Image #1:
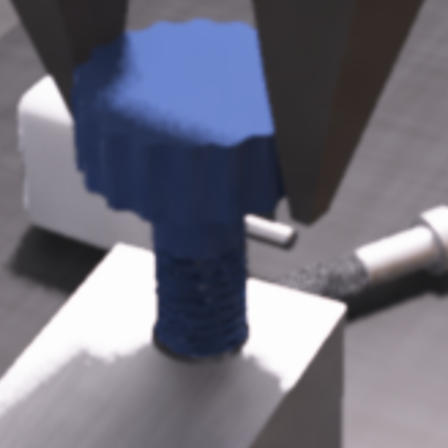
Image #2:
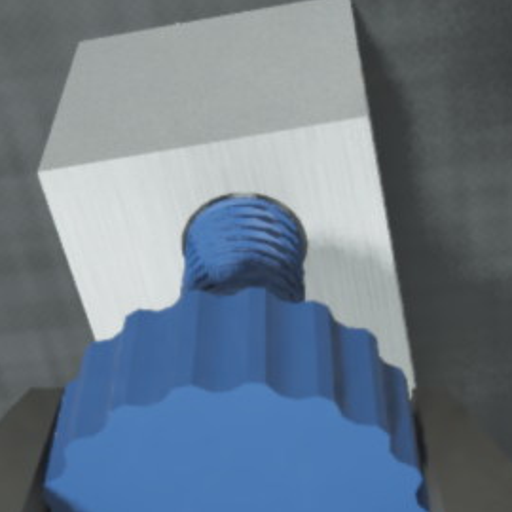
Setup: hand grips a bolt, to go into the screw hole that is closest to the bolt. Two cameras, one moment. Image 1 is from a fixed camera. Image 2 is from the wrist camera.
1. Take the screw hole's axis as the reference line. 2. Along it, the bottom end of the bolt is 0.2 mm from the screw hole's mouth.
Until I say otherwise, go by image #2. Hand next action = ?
It's lined up and straight, so guide it straight in.
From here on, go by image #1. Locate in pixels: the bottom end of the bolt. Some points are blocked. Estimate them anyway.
[202, 329]
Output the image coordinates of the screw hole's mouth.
[200, 331]
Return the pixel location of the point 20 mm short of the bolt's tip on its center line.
[199, 231]
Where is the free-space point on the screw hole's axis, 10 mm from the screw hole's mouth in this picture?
[199, 283]
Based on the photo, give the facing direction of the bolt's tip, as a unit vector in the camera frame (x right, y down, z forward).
[0.05, 0.84, 0.54]
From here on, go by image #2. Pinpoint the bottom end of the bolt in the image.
[244, 243]
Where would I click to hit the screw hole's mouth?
[244, 245]
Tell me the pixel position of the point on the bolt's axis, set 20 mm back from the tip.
[241, 341]
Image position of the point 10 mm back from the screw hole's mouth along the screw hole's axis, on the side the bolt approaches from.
[243, 291]
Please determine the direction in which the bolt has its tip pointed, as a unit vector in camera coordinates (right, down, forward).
[0.00, -0.52, 0.86]
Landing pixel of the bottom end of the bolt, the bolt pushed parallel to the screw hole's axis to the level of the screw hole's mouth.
[244, 242]
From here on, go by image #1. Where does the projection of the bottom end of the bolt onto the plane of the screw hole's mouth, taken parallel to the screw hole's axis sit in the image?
[202, 330]
